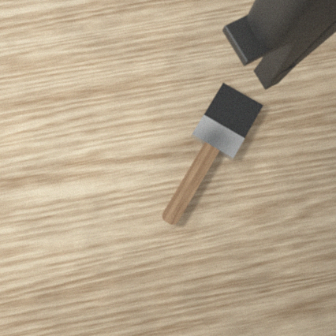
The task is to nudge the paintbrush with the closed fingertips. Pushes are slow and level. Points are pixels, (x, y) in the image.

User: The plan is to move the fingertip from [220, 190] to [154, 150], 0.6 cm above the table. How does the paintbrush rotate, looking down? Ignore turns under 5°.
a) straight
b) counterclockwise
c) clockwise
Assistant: c
